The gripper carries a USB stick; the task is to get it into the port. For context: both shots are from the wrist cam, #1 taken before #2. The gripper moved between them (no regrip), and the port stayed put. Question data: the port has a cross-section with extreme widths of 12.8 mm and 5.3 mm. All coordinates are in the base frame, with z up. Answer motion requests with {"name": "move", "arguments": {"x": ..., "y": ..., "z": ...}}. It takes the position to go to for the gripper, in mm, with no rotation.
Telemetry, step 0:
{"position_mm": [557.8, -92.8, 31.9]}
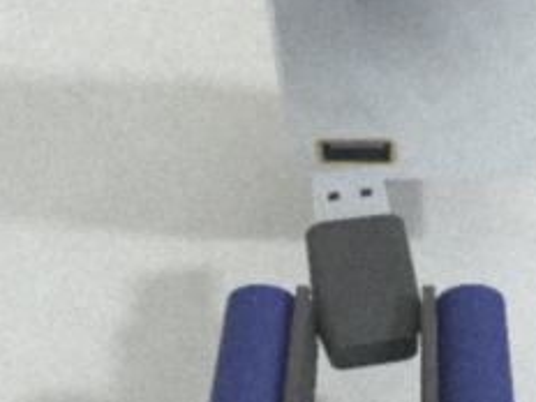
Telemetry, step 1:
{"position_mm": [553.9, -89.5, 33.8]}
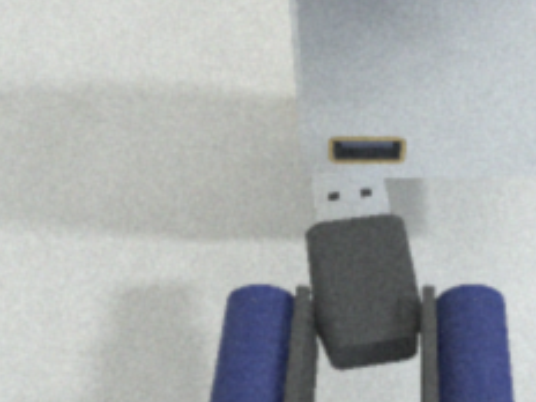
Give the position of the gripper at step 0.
[557.8, -92.8, 31.9]
